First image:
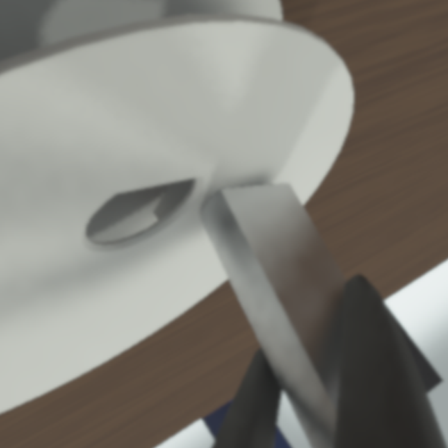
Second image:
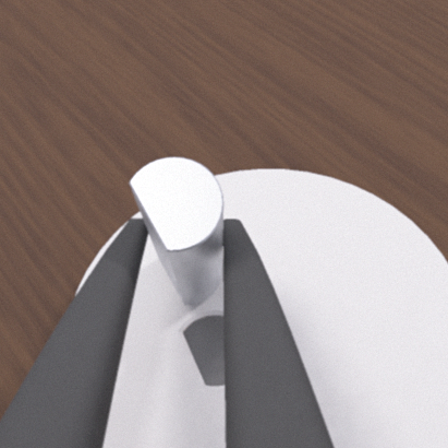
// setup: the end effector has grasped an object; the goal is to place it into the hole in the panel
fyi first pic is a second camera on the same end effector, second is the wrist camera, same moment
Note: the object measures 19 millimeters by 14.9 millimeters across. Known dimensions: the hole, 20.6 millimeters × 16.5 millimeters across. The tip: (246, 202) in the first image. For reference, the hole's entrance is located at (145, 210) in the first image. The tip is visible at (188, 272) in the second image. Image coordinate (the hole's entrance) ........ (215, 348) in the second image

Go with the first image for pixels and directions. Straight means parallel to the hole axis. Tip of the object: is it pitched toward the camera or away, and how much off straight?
Away, 11°
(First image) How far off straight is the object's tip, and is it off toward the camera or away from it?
11°, away from the camera
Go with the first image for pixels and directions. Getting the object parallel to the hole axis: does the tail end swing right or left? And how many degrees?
7° right
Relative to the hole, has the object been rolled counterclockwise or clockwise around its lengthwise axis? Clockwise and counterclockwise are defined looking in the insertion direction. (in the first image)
counterclockwise
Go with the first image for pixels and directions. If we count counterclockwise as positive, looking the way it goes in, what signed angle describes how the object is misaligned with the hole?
7°
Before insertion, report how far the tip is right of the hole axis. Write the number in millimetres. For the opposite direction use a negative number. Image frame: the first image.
+15.8
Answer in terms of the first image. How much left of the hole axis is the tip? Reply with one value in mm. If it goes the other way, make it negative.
-15.8
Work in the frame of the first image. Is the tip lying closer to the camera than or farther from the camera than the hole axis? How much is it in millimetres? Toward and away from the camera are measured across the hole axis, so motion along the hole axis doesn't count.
17.2 mm farther
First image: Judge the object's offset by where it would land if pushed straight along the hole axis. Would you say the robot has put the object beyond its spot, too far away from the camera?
Yes
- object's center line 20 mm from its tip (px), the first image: (289, 283)
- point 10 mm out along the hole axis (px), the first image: (176, 256)
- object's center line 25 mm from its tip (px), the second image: (182, 247)
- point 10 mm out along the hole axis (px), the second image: (213, 336)
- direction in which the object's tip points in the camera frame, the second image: [0.00, 0.47, 0.88]
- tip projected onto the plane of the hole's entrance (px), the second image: (188, 275)
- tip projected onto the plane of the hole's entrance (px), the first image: (239, 193)
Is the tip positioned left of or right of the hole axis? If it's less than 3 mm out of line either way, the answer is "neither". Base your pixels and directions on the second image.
left
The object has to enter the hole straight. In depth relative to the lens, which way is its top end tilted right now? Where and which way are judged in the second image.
Toward the lens
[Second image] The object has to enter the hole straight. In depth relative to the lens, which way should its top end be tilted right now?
Away from the lens
